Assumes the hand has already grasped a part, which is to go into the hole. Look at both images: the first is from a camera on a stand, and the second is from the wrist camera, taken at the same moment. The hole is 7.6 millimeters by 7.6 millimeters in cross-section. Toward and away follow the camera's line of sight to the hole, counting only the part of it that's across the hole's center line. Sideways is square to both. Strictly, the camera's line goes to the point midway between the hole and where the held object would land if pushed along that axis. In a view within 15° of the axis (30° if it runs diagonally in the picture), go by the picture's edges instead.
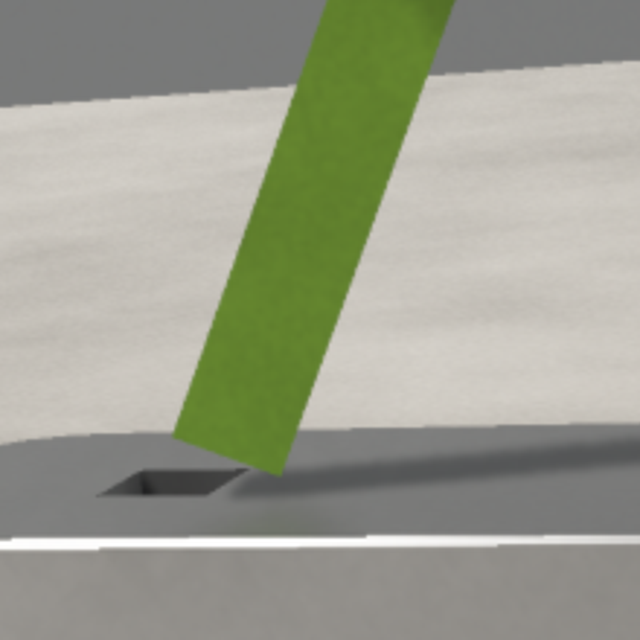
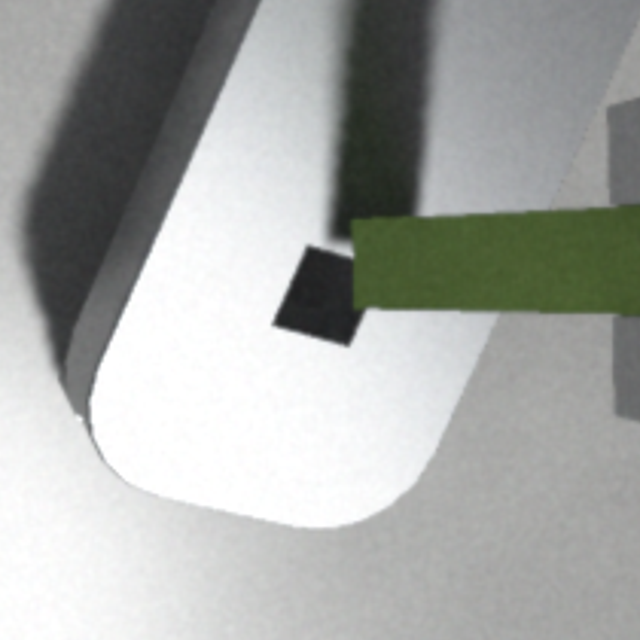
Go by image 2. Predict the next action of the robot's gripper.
Swing the part's rear end 22° to the left and 14° further from the camera, pivoting on its leading end. Twist it 15° clockwise, as seen from its rear end. Shift the part 5.7 mm to the left and 0.7 mm further from the camera. Then guide it straight in.
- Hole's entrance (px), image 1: (173, 482)
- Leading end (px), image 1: (232, 439)
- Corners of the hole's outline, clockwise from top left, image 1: (95, 496), (140, 470), (249, 468), (207, 495)
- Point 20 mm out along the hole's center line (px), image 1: (142, 173)
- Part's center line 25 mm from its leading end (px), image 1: (364, 73)
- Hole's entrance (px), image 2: (328, 296)
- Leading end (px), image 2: (391, 263)
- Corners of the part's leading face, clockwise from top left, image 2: (352, 219), (429, 219), (431, 307), (353, 309)
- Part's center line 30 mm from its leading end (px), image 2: (602, 260)
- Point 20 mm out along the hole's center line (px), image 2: (416, 411)
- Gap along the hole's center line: 3.2 mm
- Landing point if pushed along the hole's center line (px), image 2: (378, 247)
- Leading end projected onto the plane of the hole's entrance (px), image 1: (237, 489)
